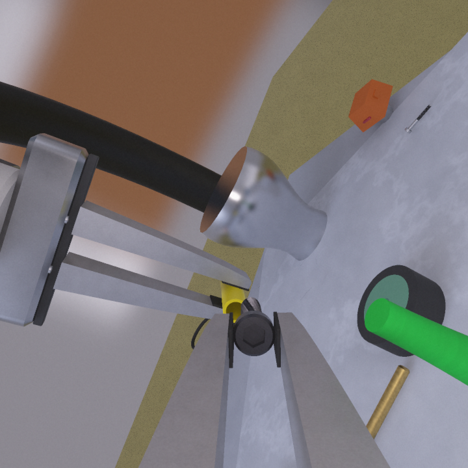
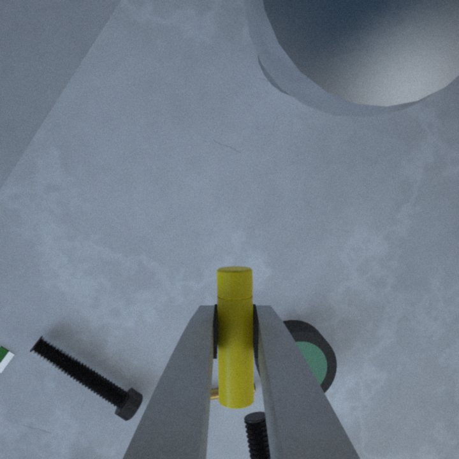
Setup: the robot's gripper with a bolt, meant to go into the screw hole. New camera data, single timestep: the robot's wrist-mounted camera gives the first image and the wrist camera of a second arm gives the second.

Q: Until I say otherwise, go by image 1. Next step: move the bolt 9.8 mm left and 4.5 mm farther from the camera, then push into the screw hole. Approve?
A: Not yet. Tilt the bolt's rear end 11° farther from the camera, pivoting on its tip. Then make that move, and guide it straight in.
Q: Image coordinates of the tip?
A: (250, 306)
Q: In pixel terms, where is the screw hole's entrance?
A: (235, 311)
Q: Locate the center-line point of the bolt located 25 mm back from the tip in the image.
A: (251, 314)
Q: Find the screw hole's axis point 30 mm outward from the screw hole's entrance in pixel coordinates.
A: (238, 329)
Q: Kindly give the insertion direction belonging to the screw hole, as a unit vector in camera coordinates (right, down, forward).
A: [-0.05, -0.18, 0.98]
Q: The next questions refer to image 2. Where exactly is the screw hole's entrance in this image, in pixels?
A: (236, 400)
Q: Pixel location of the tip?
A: (255, 415)
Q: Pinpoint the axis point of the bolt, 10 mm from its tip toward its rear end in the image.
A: (259, 437)
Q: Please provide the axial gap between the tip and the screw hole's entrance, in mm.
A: 10.1
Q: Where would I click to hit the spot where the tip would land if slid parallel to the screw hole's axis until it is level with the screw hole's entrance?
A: (255, 395)
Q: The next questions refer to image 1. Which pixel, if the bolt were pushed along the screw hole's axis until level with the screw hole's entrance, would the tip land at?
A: (249, 301)
